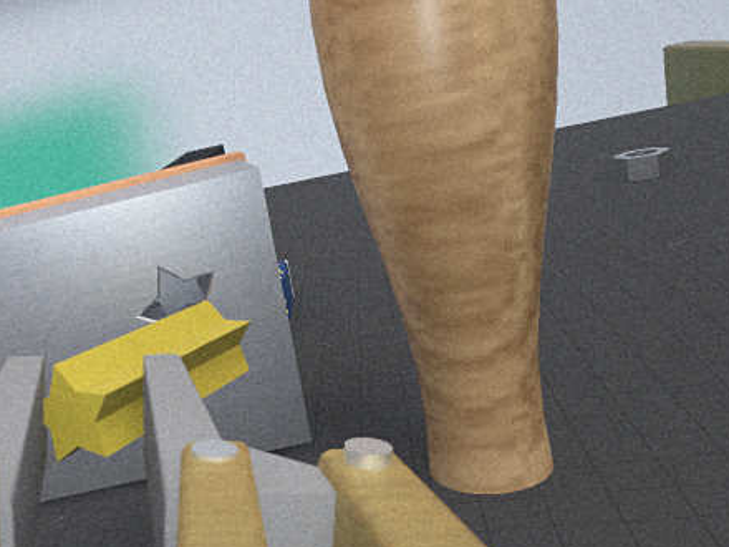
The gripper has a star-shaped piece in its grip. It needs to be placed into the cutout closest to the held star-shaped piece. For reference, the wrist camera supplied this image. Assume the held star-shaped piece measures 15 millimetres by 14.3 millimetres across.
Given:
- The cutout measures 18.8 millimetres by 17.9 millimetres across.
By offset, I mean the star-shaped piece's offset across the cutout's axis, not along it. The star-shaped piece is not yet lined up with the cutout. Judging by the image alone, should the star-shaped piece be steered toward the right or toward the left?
Toward the left
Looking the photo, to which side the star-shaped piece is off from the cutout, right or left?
Right
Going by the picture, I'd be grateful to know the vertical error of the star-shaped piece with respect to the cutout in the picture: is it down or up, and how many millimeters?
Up, 1.1 mm
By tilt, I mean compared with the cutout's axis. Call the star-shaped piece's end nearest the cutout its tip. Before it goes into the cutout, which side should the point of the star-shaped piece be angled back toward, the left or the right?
It should be angled back toward the left.
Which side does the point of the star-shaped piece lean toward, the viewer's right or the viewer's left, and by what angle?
The viewer's right, 34.3°
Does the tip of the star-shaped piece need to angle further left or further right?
Further left
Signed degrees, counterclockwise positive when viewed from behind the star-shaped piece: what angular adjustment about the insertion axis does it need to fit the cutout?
+12.8
